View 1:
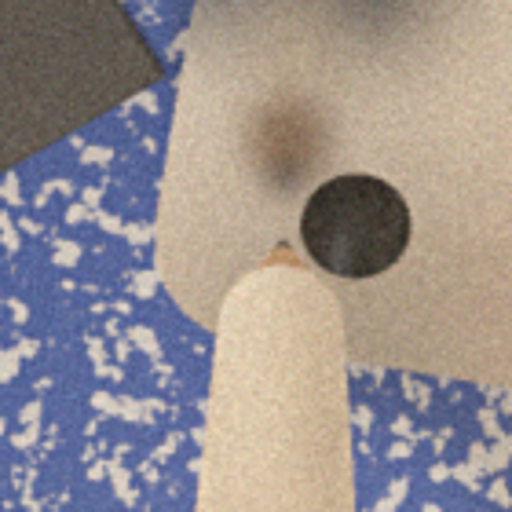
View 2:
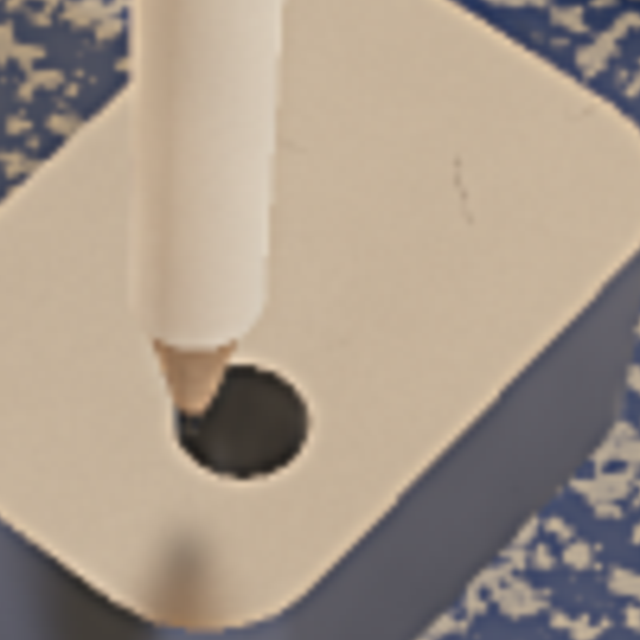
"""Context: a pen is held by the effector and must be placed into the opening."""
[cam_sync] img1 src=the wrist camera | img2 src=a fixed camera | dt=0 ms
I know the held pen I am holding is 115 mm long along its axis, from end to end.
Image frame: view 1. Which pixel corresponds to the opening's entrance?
(355, 226)
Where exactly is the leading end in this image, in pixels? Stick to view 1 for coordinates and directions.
(283, 244)
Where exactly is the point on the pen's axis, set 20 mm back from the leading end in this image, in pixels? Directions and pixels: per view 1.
(281, 326)
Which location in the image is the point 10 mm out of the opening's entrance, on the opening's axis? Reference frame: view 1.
(359, 261)
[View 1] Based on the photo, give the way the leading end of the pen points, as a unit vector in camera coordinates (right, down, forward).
[-0.02, -0.21, 0.98]
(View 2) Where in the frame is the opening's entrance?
(241, 421)
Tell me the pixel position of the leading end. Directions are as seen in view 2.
(190, 429)
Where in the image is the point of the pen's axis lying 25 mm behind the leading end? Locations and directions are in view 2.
(197, 253)
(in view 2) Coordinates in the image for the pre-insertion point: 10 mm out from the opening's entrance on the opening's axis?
(245, 355)
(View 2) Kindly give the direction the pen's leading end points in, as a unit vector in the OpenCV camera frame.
[-0.01, 0.57, 0.82]
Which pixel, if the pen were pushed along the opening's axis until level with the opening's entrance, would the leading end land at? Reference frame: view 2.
(188, 480)
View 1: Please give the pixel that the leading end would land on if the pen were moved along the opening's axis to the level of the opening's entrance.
(284, 217)
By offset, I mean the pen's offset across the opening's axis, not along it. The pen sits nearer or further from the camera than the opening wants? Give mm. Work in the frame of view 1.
Nearer, 1.2 mm.
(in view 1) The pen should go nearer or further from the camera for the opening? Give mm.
Further, 1.2 mm.
